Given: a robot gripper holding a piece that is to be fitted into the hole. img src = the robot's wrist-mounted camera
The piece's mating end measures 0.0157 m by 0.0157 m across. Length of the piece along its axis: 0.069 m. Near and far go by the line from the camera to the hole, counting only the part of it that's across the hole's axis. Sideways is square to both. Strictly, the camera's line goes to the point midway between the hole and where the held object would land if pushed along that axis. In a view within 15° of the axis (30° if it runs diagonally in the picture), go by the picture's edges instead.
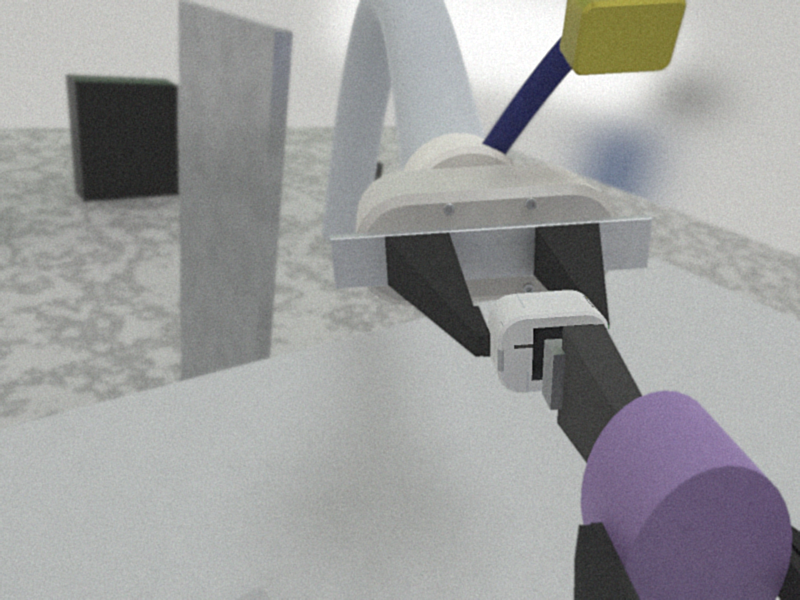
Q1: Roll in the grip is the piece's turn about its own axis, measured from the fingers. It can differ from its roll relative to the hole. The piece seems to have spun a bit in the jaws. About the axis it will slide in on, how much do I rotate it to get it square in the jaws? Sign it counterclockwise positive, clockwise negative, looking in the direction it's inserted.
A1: -2°
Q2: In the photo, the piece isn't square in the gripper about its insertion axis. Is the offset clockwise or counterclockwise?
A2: Counterclockwise
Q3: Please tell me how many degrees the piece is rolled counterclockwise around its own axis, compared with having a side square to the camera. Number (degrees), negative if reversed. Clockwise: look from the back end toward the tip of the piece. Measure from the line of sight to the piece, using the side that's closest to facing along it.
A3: -31
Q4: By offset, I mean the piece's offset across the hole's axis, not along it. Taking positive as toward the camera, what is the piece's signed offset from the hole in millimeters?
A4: +1.8 mm
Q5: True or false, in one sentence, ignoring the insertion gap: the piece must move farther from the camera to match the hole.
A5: True, it must move farther from the camera.
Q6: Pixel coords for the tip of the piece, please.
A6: (572, 363)
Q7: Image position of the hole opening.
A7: (561, 352)
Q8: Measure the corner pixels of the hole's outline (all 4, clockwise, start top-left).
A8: (533, 328), (593, 323), (589, 376), (531, 380)
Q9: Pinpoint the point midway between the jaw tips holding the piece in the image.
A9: (673, 535)
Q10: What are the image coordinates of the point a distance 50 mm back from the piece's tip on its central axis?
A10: (654, 493)
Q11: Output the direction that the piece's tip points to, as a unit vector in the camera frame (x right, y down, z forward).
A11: [-0.04, -0.38, 0.92]
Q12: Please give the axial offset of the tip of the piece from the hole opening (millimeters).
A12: 9.8 mm
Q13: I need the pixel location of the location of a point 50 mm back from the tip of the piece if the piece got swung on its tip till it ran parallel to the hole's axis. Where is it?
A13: (654, 493)
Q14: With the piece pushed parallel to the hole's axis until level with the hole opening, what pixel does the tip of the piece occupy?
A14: (561, 346)
